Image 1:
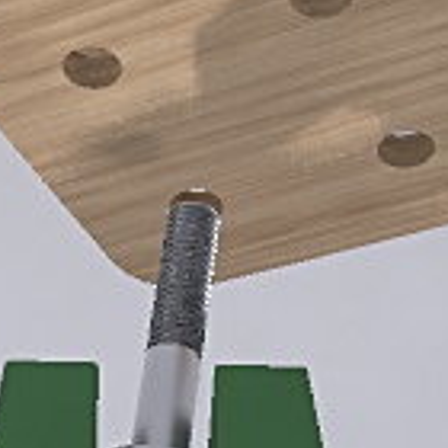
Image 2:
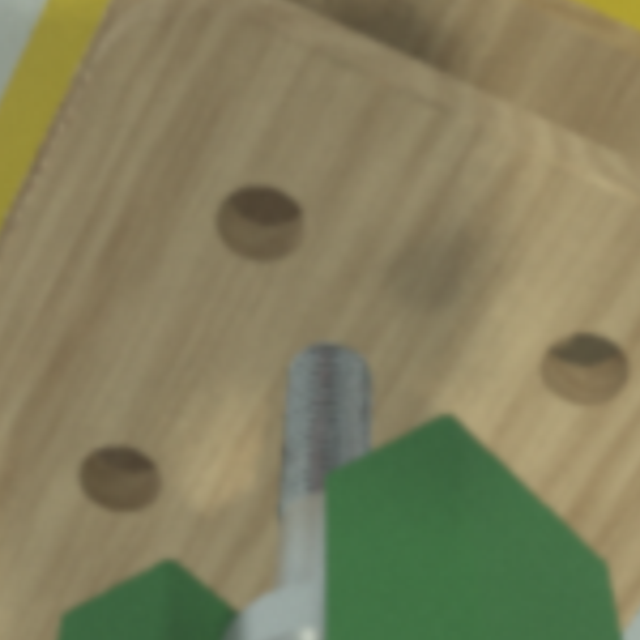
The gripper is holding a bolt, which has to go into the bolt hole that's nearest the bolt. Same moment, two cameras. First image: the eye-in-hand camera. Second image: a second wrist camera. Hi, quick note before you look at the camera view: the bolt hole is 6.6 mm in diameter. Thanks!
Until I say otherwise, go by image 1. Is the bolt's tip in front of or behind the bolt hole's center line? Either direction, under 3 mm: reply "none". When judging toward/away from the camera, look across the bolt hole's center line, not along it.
In front

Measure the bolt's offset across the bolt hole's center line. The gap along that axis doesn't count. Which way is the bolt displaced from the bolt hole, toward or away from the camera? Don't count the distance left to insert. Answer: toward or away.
toward

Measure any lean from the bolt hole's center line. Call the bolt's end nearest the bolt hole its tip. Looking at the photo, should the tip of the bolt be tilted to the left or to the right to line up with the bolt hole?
To the left.

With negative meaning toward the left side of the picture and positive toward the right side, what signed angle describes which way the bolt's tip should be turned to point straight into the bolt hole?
-6°
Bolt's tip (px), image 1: (194, 216)
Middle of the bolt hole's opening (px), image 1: (196, 207)
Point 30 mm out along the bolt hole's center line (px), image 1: (191, 432)
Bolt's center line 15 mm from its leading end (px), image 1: (177, 331)
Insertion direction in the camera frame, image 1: [0.04, -0.72, 0.70]
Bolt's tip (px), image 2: (330, 375)
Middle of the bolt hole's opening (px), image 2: (260, 224)
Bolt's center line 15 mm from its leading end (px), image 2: (324, 501)
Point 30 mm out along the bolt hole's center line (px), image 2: (202, 489)
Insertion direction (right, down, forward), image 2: [0.09, -0.45, 0.89]
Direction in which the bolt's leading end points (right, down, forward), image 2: [0.02, -0.38, 0.92]
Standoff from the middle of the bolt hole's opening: 8 mm
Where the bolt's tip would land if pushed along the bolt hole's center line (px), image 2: (340, 307)
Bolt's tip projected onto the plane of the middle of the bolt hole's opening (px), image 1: (195, 158)

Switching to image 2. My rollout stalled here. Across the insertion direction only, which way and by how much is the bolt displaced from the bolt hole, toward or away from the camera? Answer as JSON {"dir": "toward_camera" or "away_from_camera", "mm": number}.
{"dir": "away_from_camera", "mm": 6}
